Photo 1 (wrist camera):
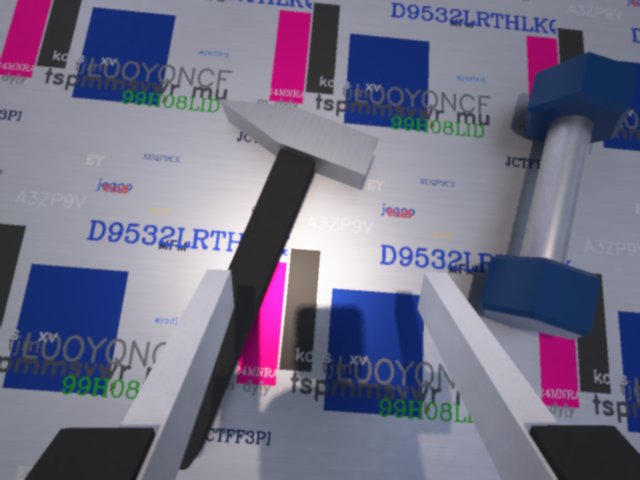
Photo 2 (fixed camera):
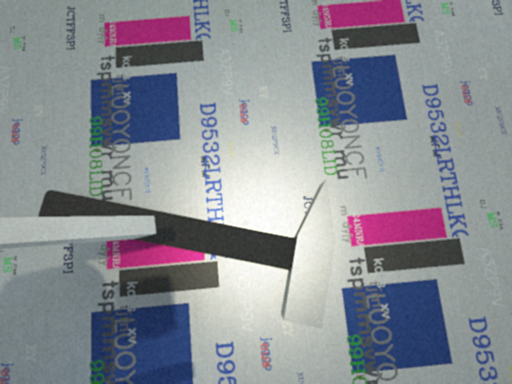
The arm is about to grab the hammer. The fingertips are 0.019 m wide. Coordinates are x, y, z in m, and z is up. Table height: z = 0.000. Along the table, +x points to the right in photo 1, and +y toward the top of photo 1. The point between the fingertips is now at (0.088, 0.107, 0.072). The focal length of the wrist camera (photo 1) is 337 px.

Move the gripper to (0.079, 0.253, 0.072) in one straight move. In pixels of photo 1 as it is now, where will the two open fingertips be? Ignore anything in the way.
(228, 5) and (388, 12)

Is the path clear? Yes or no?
Yes

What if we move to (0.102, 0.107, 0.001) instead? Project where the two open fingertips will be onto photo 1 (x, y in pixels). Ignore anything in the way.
(276, 292) and (404, 294)

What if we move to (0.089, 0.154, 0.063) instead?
(241, 193) and (410, 197)

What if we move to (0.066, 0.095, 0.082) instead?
(168, 317) and (376, 318)

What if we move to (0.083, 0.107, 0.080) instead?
(215, 287) and (414, 289)

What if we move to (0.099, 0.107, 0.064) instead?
(260, 288) and (437, 290)

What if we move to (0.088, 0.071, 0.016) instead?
(250, 353) and (391, 353)
